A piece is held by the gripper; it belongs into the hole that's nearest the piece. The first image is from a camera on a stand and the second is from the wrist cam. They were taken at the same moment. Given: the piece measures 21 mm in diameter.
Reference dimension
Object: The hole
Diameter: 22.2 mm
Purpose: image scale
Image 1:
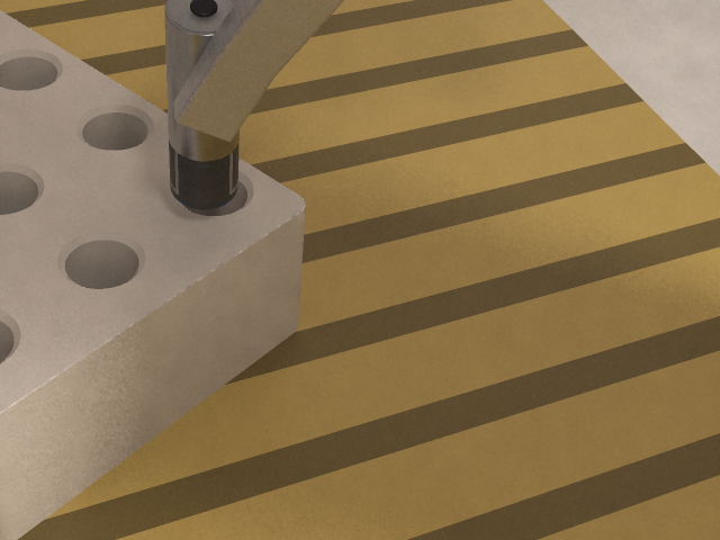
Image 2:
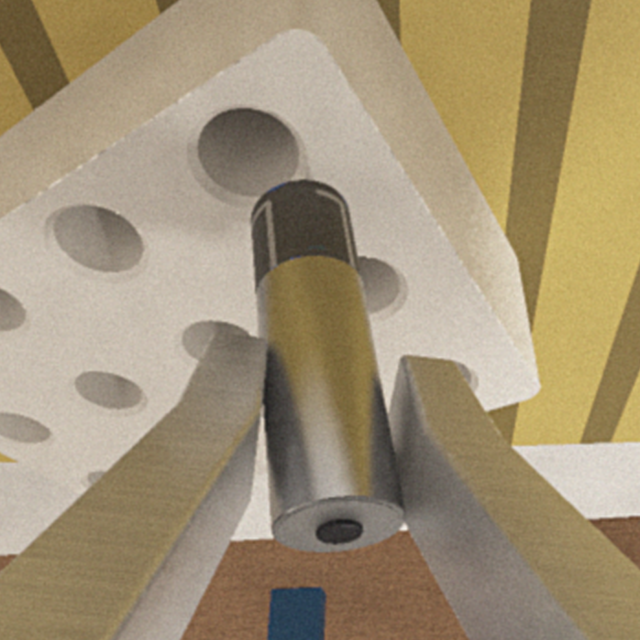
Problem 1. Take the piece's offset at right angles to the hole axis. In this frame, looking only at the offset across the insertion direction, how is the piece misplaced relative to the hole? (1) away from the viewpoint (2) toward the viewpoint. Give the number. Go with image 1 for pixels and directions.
2
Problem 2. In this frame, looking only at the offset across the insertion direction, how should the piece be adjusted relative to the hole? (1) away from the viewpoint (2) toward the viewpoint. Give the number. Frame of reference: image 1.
1
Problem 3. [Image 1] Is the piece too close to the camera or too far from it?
Too close
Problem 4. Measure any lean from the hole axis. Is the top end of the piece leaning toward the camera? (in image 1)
Yes
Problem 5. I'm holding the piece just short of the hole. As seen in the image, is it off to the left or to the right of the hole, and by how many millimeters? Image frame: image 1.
To the left, 2.9 mm
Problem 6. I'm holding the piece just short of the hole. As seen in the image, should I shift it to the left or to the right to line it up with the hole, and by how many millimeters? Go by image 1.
To the right, 2.9 mm
